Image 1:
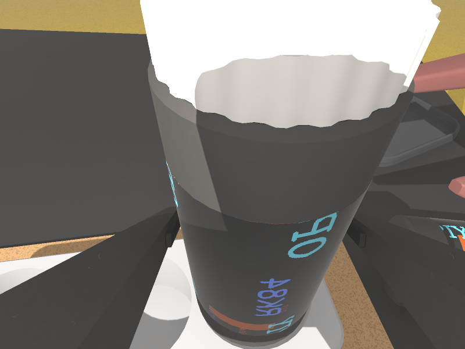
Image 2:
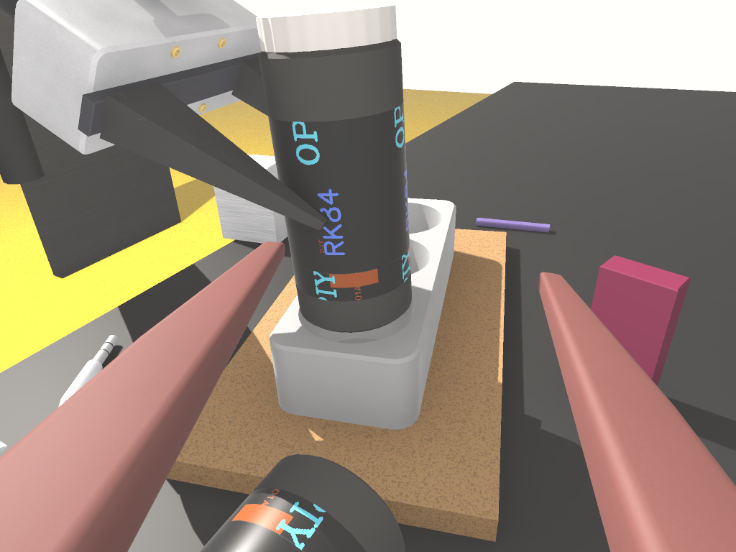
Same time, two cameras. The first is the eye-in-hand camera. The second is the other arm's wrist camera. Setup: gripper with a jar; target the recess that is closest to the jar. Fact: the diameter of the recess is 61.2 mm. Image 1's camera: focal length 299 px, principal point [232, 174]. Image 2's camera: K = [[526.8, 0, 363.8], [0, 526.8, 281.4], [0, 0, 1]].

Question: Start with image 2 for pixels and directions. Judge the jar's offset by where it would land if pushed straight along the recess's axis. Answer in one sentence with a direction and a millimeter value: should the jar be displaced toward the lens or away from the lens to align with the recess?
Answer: It should be displaced 1.4 mm toward the lens.

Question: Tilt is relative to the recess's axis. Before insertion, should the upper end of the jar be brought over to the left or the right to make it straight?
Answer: right

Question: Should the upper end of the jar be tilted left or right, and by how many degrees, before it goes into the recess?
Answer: Right, 3 degrees
